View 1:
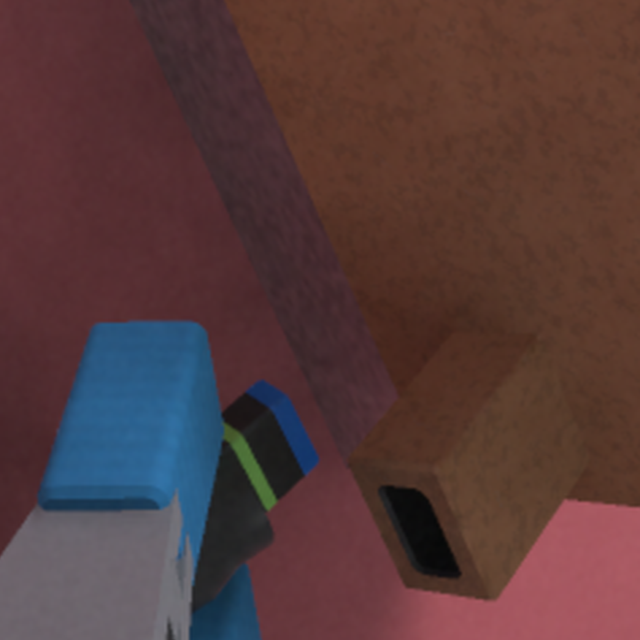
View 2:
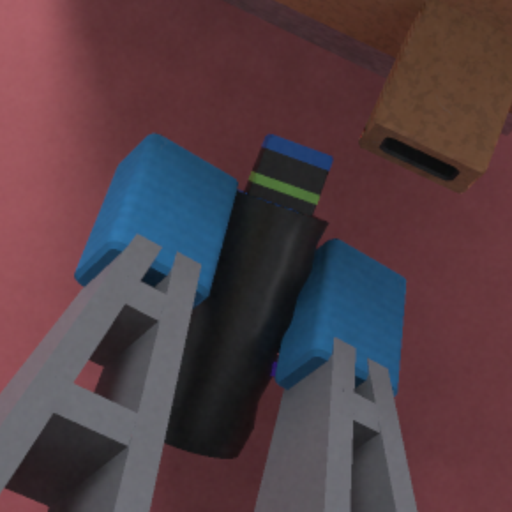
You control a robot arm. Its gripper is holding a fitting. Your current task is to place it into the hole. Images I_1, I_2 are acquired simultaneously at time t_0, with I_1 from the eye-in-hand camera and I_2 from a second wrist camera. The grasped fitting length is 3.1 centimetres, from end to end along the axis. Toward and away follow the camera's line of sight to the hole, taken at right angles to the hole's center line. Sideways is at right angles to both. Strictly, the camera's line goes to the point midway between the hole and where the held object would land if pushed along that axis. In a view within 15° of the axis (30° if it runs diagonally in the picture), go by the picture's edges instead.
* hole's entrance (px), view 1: [419, 532]
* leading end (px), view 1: [290, 420]
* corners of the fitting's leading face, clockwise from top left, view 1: [259, 375], [288, 394], [322, 463], [293, 444]
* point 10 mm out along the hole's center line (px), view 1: [345, 631]
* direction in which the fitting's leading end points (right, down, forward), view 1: [0.68, -0.57, 0.46]
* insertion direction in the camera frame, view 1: [0.49, -0.50, 0.71]
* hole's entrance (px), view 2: [419, 159]
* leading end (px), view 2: [300, 145]
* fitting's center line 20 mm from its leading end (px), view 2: [230, 328]
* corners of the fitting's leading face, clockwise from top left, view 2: [265, 132], [271, 133], [335, 157], [328, 155]
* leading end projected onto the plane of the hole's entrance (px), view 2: [309, 126]
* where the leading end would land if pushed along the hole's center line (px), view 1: [309, 400]

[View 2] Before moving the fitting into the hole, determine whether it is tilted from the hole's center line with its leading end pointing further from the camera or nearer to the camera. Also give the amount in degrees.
nearer, 18°

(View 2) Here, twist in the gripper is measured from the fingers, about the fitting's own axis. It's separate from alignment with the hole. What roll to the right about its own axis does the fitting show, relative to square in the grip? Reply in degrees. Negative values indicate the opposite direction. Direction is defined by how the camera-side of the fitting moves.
-9

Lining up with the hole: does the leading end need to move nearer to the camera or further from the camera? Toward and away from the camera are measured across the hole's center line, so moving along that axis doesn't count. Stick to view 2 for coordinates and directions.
nearer

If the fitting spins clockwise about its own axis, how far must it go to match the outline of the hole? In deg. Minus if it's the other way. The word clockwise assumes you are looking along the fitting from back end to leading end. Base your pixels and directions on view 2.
-10
